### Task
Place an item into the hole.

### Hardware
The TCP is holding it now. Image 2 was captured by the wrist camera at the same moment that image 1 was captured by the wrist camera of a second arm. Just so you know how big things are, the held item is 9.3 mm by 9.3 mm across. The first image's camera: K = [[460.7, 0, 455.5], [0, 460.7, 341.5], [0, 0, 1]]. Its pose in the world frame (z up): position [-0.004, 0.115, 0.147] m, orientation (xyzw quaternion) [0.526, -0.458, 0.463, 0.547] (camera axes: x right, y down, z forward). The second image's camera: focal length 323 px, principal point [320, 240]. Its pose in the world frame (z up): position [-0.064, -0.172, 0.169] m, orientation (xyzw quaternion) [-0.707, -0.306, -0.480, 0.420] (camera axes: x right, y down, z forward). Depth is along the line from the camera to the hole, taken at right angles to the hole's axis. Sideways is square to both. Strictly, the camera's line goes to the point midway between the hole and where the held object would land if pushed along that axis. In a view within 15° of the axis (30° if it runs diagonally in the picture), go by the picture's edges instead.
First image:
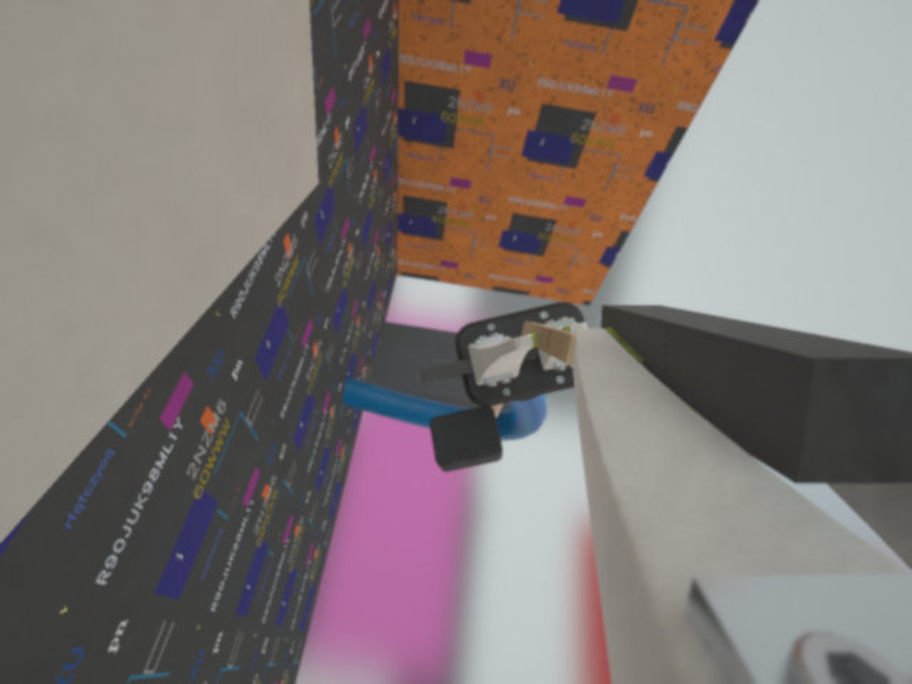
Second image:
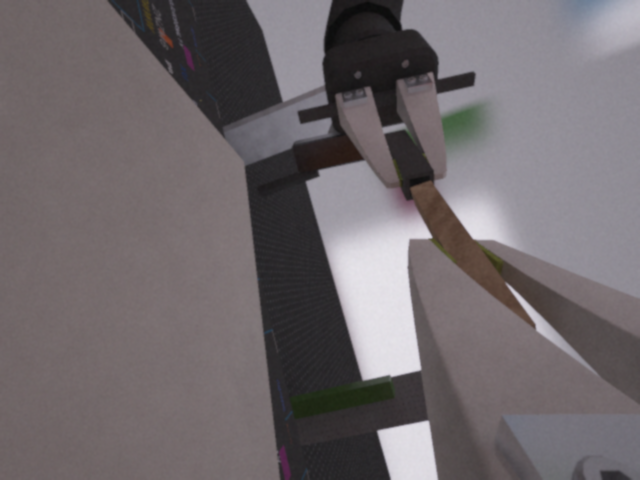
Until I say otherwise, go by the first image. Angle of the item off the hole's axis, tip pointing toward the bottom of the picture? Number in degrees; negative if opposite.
-4
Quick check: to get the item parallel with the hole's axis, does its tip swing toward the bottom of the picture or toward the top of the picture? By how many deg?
down, 4 degrees
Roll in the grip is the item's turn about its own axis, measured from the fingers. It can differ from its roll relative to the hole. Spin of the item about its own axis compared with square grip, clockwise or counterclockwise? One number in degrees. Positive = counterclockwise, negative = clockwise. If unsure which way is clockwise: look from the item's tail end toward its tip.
23
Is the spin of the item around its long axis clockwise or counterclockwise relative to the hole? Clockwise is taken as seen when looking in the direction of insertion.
counterclockwise
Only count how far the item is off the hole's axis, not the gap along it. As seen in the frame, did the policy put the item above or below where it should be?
Below
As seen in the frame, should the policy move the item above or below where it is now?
Above
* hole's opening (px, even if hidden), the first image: [628, 333]
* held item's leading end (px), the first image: [583, 351]
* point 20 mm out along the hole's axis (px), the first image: [602, 323]
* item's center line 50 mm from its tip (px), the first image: [547, 338]
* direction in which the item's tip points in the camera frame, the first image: [0.03, 0.10, -0.99]
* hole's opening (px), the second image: [419, 186]
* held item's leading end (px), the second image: [422, 193]
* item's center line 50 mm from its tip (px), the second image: [461, 256]
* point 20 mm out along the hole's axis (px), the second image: [430, 205]
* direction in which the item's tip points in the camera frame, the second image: [0.02, -0.53, 0.85]
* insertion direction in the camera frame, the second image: [0.00, -0.58, 0.81]
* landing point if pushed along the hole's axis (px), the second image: [410, 171]
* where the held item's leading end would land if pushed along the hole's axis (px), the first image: [609, 368]
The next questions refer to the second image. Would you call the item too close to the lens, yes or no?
Yes
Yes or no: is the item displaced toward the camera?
Yes
